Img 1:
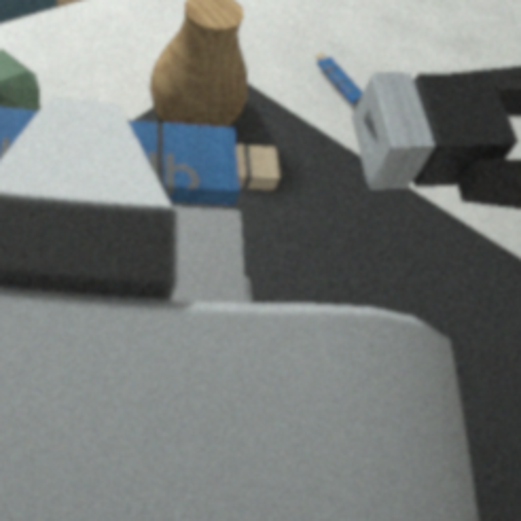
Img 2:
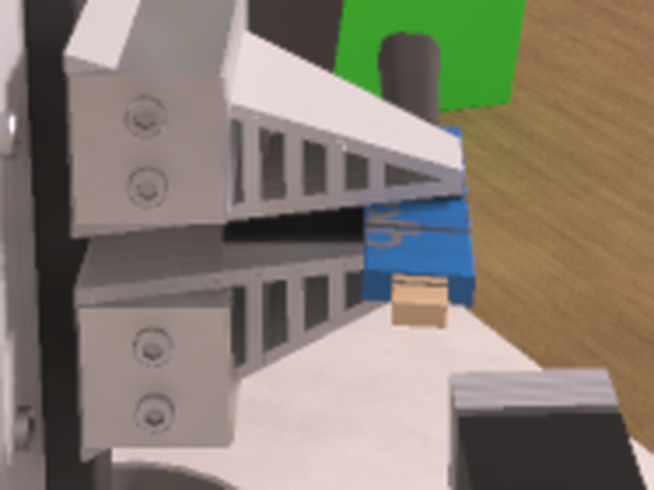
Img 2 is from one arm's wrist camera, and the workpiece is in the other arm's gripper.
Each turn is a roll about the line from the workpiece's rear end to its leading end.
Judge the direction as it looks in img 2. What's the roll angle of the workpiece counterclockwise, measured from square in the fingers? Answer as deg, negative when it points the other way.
-4
